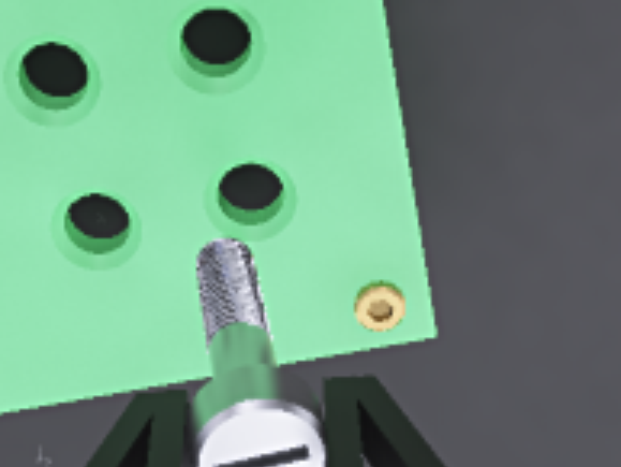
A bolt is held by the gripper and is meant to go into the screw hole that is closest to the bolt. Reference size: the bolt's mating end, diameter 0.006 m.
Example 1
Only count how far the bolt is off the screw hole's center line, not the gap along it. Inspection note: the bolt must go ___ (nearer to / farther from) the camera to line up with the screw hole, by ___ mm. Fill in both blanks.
Nearer to, 1.1 mm
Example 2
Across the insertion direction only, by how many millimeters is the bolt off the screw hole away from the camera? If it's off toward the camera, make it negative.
+1.1 mm
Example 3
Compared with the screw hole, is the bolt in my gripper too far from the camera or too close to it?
It's too far from the camera.
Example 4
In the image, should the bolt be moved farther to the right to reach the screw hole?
Yes
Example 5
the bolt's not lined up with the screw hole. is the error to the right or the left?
to the left
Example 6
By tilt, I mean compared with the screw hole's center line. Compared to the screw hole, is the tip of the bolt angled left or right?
Left.
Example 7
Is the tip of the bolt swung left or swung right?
It's swung left.
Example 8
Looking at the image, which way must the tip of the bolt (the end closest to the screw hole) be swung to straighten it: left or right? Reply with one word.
right
